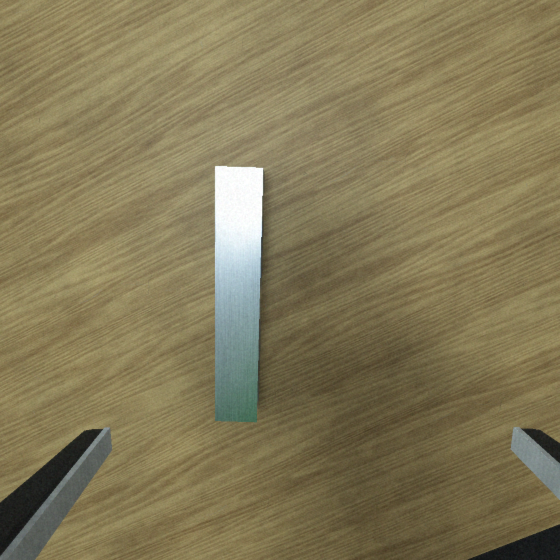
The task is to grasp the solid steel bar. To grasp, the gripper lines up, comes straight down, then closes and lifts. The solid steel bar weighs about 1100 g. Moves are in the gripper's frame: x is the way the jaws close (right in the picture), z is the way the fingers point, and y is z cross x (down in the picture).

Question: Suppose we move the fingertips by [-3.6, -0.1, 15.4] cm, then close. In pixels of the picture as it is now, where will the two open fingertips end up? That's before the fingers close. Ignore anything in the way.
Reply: [161, 299] and [317, 299]

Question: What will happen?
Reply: It's held firmly, and lifts cleanly.

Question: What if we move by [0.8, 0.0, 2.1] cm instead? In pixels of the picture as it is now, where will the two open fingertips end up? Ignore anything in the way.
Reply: [165, 398] and [495, 398]

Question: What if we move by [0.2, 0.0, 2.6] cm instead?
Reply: [152, 391] and [468, 390]
